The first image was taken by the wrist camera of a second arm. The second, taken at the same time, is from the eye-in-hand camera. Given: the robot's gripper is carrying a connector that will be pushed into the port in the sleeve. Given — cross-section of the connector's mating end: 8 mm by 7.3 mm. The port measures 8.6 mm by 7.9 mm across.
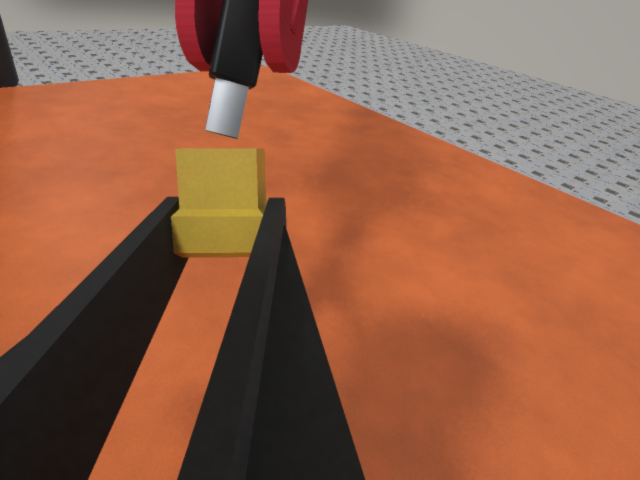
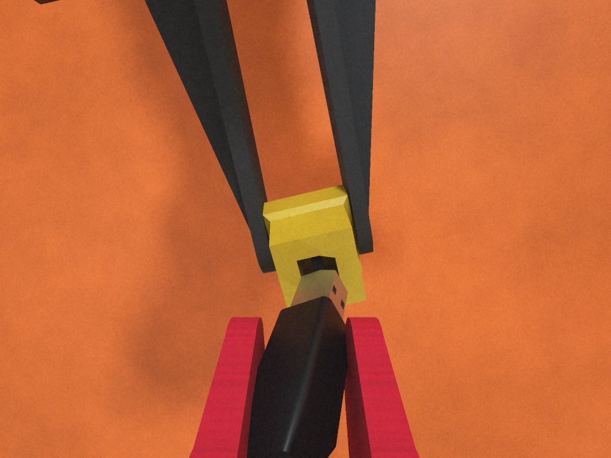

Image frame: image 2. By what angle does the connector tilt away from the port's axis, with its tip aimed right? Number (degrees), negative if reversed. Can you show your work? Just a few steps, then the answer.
Tip at [326, 285]
30 mm back along its center line: [294, 403]
If it were straight, that would be at [346, 397]
The difference has a component of 52.8 px left
At about 7.05 px/mm, that's 52.8 / 7.05 = 7.5 mm
Its tail end leans asin(7.5 / 30) = 14° that way, so its tip points right
=> 14

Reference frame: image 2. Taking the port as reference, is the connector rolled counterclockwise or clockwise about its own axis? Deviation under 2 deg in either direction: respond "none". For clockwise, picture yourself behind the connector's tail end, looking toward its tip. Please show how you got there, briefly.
Across its tip, its midline runs from [310, 291] to [341, 280]
Matched to the port, that would run from [308, 287] to [343, 284]
So it's rolled about 15° counterclockwise
=> counterclockwise

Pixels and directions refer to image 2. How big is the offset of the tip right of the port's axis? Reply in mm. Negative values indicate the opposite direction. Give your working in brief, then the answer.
Tip at [326, 285], port at [319, 274]
Gap along the axis ≈ 3.3 mm
Pushed straight in, it lands at [324, 277]
Its miss has a component of 4.2 px right
Scale that way ≈ 4.73 px/mm
Offset = 4.2 / 4.73 = 0.9 mm
=> 0.9

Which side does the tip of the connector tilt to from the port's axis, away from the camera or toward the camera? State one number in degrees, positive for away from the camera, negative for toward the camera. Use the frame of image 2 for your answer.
-1

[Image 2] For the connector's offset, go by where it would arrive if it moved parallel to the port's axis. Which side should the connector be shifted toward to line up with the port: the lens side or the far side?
the lens side

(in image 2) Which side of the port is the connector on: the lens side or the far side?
the far side
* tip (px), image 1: [220, 134]
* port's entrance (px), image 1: [224, 148]
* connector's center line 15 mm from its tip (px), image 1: [234, 69]
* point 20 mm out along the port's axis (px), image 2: [329, 333]
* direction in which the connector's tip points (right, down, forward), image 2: [0.19, -0.44, 0.88]
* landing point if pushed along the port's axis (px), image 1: [221, 148]

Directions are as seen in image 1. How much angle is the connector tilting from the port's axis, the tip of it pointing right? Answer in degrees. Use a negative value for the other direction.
-14

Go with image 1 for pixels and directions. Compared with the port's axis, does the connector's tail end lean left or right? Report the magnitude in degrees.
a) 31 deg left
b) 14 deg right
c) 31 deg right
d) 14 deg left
b
